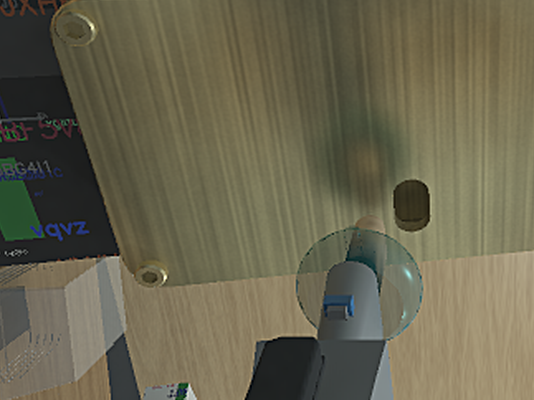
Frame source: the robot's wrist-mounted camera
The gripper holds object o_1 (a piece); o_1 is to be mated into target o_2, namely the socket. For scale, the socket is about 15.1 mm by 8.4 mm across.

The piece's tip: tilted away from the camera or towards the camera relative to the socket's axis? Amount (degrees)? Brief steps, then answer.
If it were straight, the piece would be seen about 39° from end-on
It's seen about 40° from end-on
Its back end leans 40 - 39 = 1° away from the camera, so its tip points towards the camera
Answer: Towards, 1°
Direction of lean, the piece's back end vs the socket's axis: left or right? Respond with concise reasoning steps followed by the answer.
Tip at x=372, y=235
30 mm back along its center line: x=348, y=339
If it were straight, that would be at x=373, y=338
The difference has a component of 26.0 px left
At about 5.57 px/mm, that's 26.0 / 5.57 = 4.7 mm
Its back end leans asin(4.7 / 30) = 9° that way, so its tip points right
Answer: Left
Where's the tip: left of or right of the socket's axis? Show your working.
Tip at x=372, y=235, socket at x=411, y=206
Gap along the axis ≈ 8.2 mm
Pushed straight in, it lands at x=372, y=213
Its miss has a component of 40.2 px left
Scale that way ≈ 4.36 px/mm
Offset = 40.2 / 4.36 = 9.2 mm
Answer: Left
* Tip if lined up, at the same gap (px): x=414, y=228
